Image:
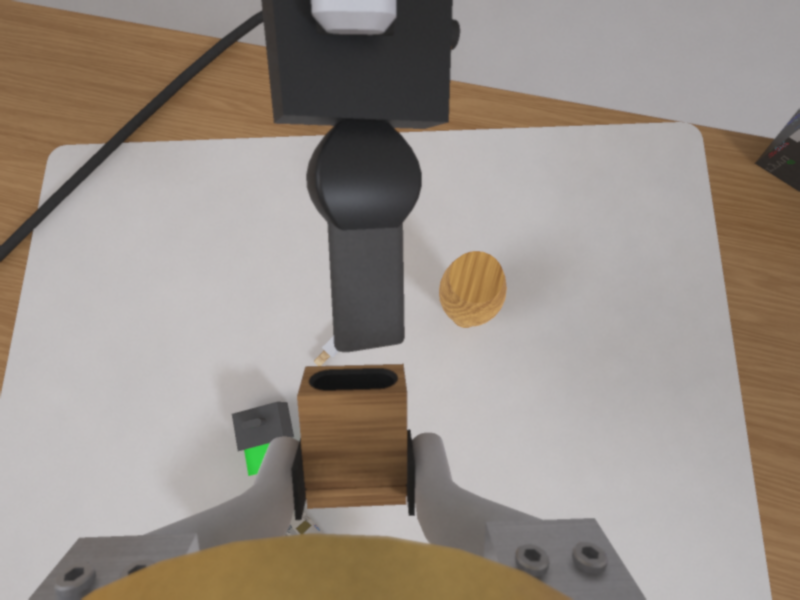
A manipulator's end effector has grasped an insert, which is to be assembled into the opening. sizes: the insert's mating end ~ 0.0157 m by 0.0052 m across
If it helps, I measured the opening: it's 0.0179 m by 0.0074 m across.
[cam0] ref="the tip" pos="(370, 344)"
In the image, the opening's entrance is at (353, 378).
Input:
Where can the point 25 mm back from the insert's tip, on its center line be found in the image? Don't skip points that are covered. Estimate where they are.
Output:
(366, 226)

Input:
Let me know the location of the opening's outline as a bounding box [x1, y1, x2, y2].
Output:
[313, 369, 393, 388]

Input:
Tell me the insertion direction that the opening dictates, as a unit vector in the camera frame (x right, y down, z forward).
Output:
[0.00, 0.93, 0.36]

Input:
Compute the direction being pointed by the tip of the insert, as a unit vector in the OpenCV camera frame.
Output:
[0.02, 0.97, 0.24]

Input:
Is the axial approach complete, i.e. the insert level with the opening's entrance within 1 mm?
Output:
No

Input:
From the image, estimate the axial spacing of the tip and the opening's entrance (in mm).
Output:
8.7

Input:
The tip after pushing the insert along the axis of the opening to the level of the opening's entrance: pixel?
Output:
(371, 380)

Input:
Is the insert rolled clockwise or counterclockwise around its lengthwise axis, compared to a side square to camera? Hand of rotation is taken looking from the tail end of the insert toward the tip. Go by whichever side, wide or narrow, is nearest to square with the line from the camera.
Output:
Counterclockwise

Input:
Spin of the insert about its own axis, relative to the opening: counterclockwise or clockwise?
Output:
Counterclockwise

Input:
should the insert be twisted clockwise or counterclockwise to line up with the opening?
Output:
clockwise

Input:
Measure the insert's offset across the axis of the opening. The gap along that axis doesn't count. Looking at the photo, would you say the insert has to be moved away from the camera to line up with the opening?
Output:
Yes

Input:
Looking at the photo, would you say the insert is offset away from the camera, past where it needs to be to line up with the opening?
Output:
No

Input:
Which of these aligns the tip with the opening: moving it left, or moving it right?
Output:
Left

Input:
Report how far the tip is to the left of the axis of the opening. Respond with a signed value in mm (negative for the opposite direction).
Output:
-3.8

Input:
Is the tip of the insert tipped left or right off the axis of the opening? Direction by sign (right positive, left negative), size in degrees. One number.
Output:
0

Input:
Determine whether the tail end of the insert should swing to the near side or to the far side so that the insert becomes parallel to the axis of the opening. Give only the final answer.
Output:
Near side

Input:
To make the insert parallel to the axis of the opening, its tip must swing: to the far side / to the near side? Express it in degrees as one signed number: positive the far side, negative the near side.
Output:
8
